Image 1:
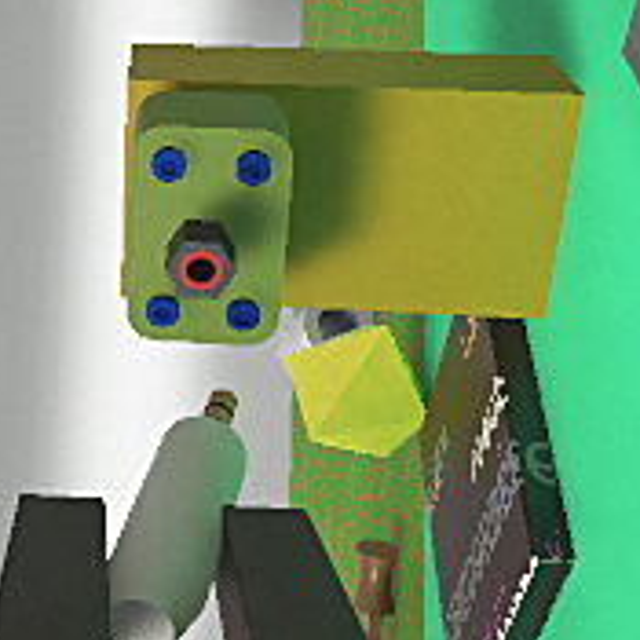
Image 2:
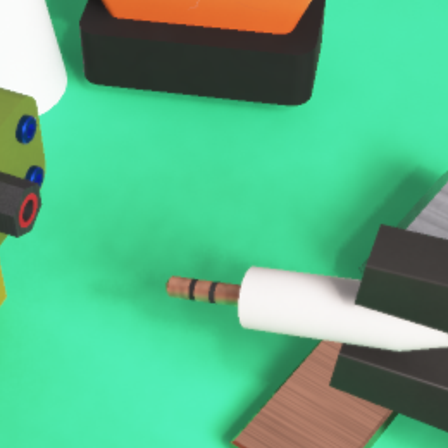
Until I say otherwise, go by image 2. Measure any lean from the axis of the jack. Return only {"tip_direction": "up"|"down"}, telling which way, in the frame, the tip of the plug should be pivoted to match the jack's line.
{"tip_direction": "up"}

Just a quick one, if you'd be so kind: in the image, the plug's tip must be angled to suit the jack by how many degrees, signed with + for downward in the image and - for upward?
-9.7°

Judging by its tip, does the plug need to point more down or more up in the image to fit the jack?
up

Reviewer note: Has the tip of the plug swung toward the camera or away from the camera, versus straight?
The tip has swung 5.9° away from the camera.

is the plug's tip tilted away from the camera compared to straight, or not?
yes

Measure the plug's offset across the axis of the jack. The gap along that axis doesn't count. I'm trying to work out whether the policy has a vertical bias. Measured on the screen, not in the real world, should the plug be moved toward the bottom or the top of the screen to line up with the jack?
Top

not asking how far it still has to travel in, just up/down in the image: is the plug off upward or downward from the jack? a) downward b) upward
a

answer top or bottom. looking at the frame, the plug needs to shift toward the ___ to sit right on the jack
top
